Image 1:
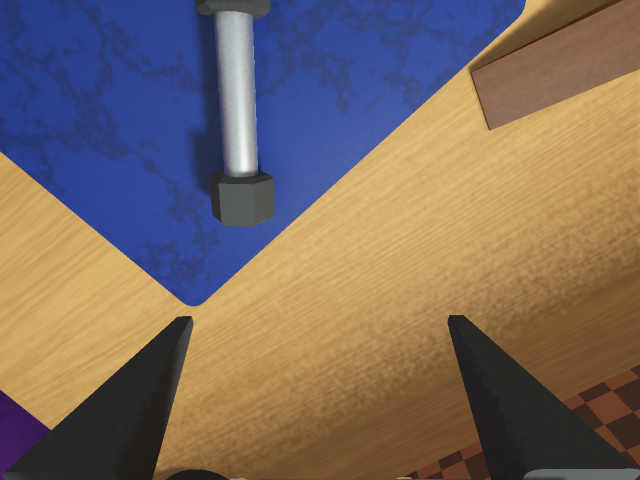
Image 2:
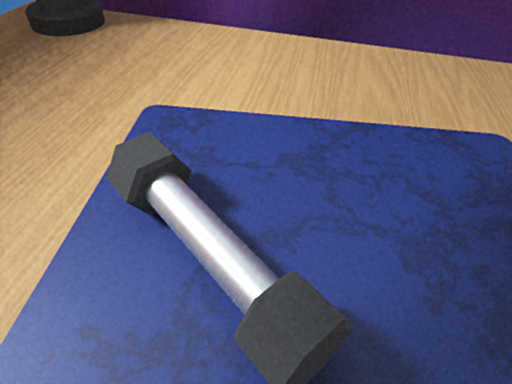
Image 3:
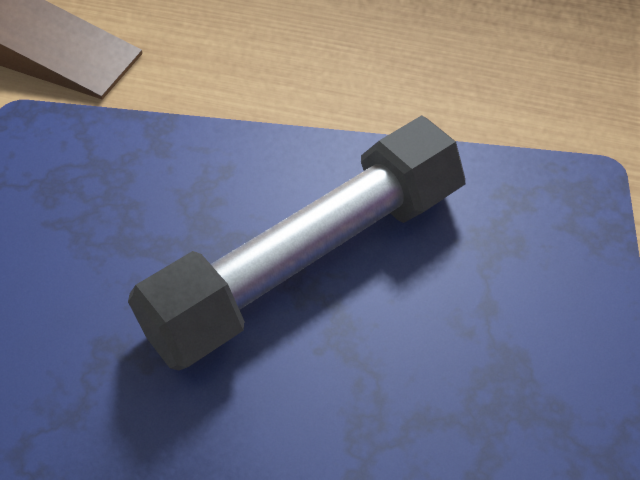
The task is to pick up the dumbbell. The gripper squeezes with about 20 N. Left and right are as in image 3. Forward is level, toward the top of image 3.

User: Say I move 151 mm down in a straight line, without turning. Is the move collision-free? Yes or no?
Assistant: No
